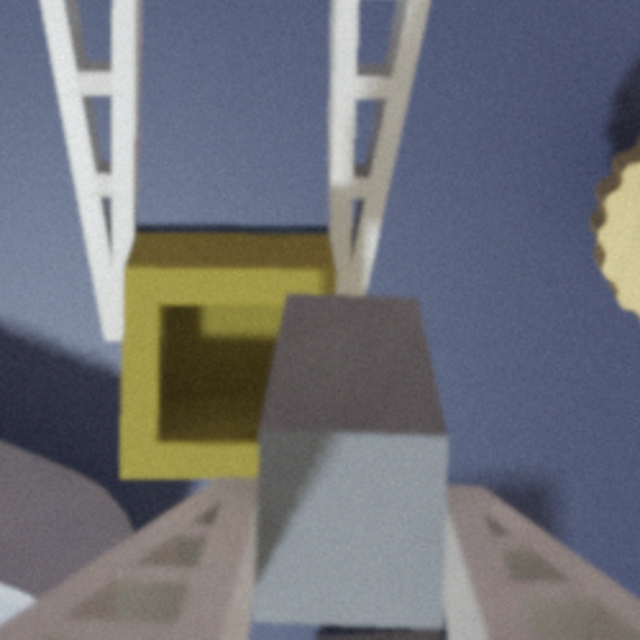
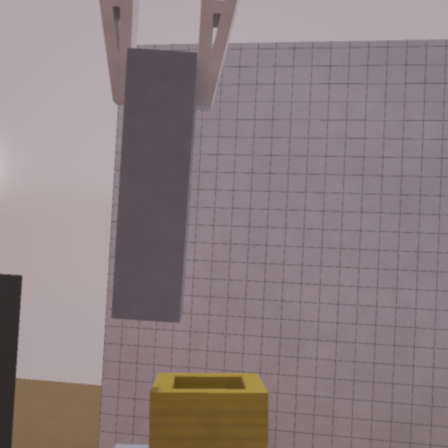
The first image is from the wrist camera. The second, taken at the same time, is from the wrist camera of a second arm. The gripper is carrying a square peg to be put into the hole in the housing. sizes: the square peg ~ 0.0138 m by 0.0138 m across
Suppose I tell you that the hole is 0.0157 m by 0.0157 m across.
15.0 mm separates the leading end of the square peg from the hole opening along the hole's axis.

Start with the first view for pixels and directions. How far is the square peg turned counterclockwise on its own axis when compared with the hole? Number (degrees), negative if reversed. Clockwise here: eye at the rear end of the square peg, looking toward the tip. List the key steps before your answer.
Across its tip, its midline runs from (284, 359) to (416, 363)
Matched to the hole, that would run from (284, 360) to (416, 363)
So it's rolled about 1° clockwise
Answer: -1
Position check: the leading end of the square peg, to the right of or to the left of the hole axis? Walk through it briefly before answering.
Tip at (350, 361), hole at (228, 374)
Gap along the axis ≈ 15.0 mm
Pushed straight in, it lands at (342, 321)
Its miss has a component of 117.6 px right
Scale that way ≈ 8.84 px/mm
Offset = 117.6 / 8.84 = 13.3 mm
Answer: Right
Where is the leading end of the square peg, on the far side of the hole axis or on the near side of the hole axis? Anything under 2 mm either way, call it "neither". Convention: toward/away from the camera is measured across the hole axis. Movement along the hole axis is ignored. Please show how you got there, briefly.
The first view: tip at (350, 361), hole at (228, 374)
The second view: tip at (148, 315), hole at (208, 381)
Let g be the gap along the axis, d the offset away from the first view's camera, and s the offset to the right in the first view
s ≈ 13.3 mm
In the first view it looks -1.8 mm out along the axis: 0.3 g + 0.95 d - 0.11 s = -1.8
In the second view it looks 13.6 mm out along the axis: 0.98 g + 0.18 d - 0.02 s = 13.6
Solving: g = 15.1 mm, d = -5.1 mm
Answer: Near side
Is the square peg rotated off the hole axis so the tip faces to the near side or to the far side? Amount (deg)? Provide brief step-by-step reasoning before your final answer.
If it were straight, the square peg would be seen about 17° from end-on
It's seen about 13° from end-on
Its rear end leans 17 - 13 = 4° to the near side, so its tip points to the far side
Answer: Far side, 4°
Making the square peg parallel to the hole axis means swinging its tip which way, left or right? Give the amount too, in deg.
Left, 3°
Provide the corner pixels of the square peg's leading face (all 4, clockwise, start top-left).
(286, 292), (417, 297), (414, 430), (282, 425)
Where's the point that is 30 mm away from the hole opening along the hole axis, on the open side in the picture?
(223, 472)
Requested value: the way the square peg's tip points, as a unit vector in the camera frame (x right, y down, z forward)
[0.02, 0.04, 1.00]
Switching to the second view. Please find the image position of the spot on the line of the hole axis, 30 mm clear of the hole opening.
(209, 247)
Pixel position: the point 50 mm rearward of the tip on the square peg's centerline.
(163, 77)
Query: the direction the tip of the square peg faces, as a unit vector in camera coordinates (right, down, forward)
[-0.07, 1.00, 0.05]
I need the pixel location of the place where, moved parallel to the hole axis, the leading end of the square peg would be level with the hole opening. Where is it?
(148, 386)
